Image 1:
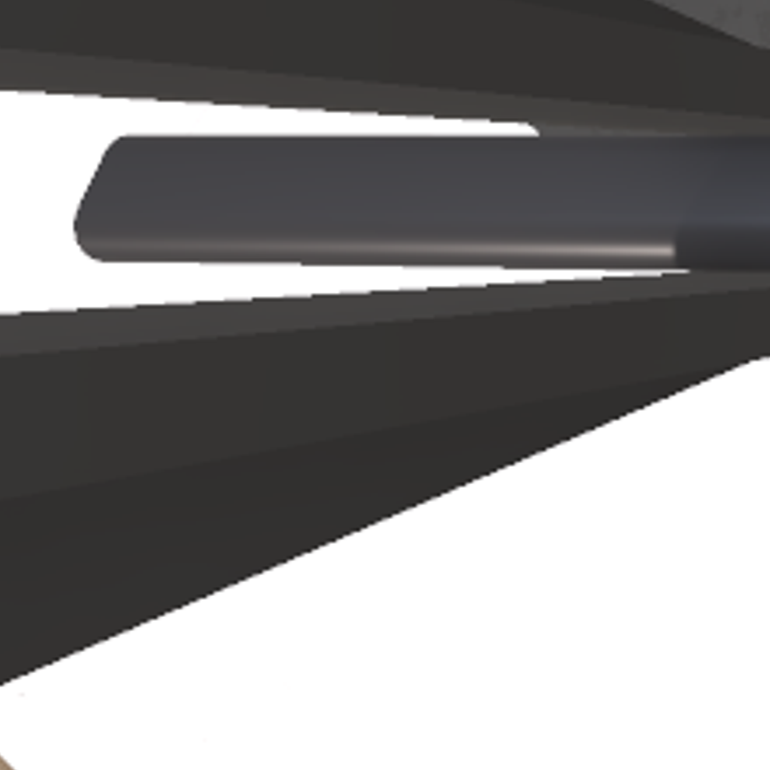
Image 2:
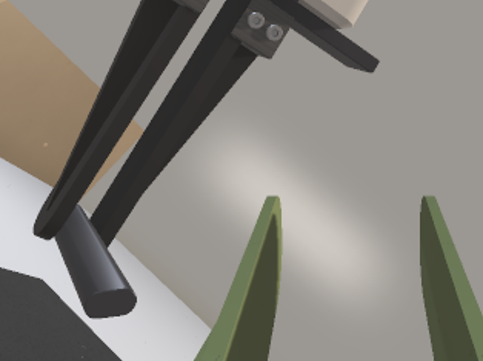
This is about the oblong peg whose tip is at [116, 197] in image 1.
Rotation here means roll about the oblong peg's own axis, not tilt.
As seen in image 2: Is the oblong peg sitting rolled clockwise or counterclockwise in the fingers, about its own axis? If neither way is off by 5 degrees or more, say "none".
Counterclockwise
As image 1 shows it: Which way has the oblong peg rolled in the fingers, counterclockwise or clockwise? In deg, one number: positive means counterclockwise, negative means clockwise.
-28
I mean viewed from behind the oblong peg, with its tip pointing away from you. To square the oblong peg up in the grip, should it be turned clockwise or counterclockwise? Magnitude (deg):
Counterclockwise, 28 degrees
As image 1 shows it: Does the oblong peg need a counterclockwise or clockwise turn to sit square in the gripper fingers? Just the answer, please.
Counterclockwise
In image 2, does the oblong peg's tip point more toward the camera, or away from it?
Toward
